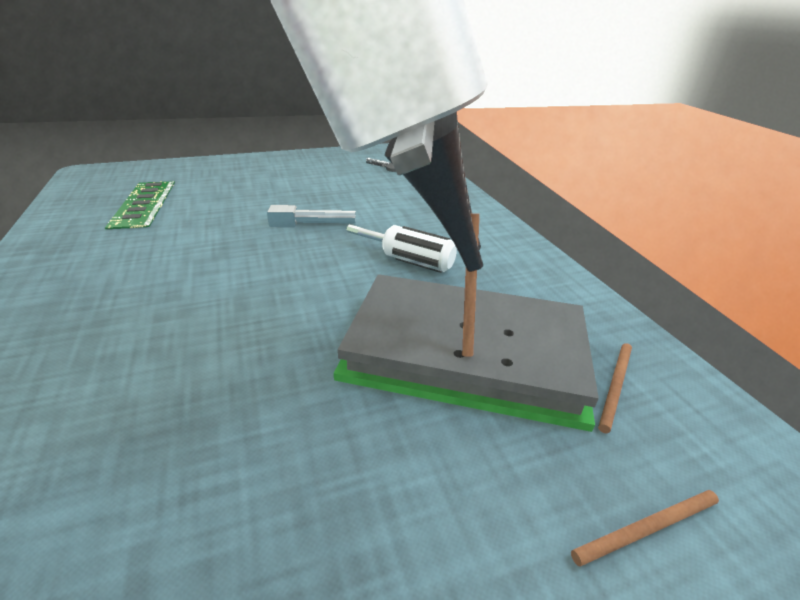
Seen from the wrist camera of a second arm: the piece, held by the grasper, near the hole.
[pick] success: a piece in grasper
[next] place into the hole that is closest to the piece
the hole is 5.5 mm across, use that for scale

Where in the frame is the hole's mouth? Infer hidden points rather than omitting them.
[459, 353]
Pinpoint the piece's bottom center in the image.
[467, 354]
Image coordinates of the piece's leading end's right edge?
[473, 355]
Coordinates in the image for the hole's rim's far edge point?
[459, 349]
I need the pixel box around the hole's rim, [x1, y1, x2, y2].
[453, 349, 465, 357]
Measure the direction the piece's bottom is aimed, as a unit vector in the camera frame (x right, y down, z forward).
[-0.01, 0.98, 0.21]
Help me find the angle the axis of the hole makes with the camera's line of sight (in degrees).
49
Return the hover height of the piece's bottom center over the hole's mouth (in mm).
1.2
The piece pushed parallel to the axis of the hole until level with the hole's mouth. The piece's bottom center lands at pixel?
[467, 356]
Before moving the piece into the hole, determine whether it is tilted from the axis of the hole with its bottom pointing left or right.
right
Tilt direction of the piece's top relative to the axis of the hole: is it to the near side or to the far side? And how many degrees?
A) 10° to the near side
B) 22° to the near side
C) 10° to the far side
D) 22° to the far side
D
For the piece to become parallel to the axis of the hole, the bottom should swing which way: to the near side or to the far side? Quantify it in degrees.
22° to the far side
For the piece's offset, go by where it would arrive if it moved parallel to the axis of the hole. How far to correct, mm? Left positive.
3.9 mm
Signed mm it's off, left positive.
-3.9 mm
